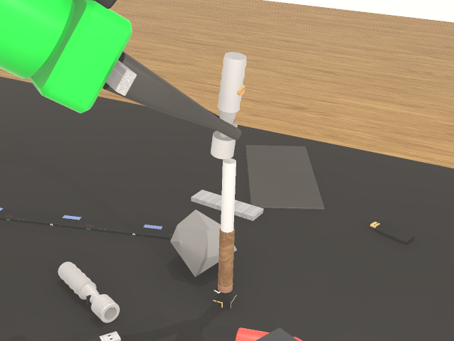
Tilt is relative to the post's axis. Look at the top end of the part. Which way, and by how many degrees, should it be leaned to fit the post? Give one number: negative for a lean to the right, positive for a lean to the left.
+6°
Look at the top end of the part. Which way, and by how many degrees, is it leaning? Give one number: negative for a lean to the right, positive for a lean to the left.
-6°
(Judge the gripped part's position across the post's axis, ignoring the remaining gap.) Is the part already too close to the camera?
Yes
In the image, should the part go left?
No
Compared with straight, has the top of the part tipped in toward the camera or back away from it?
It has tipped 5 degrees in toward the camera.
